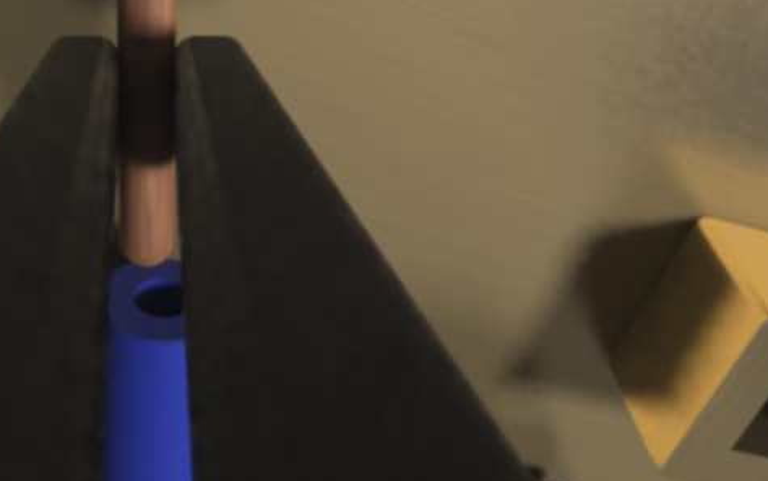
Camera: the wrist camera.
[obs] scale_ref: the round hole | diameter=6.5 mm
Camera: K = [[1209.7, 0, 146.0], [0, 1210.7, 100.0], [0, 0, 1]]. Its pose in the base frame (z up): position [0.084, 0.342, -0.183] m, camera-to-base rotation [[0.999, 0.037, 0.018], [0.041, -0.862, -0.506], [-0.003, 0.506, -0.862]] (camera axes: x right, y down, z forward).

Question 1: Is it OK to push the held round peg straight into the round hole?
No. Swing the held round peg's rear end 3 deg right and 10 deg to the near side, pivoting on its tip. Shift the held round peg 1.9 mm right and 5.2 mm to the far side. Then slide it straight in.
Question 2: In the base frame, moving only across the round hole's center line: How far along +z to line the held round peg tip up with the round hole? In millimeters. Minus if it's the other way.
-5.2
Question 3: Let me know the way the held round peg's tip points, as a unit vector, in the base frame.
[0.04, -0.98, 0.17]
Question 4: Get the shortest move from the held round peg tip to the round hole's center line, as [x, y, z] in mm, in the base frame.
[2.1, 0.0, -5.2]
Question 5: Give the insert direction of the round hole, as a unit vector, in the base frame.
[0.00, -1.00, 0.00]
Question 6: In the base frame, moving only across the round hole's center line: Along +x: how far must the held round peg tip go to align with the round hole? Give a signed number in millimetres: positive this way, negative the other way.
+2.1
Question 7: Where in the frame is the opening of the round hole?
[163, 297]
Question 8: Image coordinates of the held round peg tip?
[146, 262]
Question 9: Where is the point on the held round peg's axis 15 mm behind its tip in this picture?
[146, 123]
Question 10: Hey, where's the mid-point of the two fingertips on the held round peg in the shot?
[146, 90]
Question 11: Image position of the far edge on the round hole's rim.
[163, 278]
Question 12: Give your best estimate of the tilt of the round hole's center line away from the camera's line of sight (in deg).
50
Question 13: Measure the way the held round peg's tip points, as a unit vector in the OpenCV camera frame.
[0.00, 0.94, 0.35]
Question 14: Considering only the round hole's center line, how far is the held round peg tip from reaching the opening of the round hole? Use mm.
8.7 mm
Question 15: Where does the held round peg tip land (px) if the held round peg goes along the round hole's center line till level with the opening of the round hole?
[143, 329]
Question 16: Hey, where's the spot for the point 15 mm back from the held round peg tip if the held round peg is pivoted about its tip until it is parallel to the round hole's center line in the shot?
[153, 135]
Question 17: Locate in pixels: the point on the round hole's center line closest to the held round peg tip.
[167, 232]
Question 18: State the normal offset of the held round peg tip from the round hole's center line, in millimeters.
5.6
